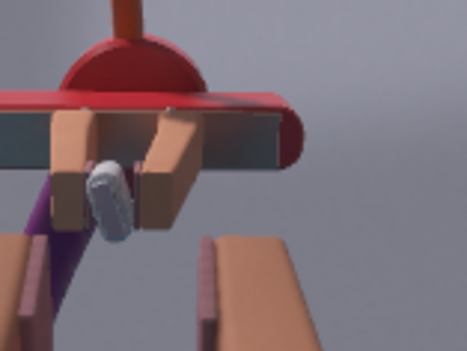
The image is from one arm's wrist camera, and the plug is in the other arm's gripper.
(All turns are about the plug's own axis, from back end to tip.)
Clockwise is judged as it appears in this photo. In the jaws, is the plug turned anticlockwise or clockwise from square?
anticlockwise
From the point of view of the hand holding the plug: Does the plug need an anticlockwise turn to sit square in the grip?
yes
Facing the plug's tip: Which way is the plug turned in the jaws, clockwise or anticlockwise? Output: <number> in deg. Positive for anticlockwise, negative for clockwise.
18
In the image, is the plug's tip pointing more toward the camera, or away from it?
toward
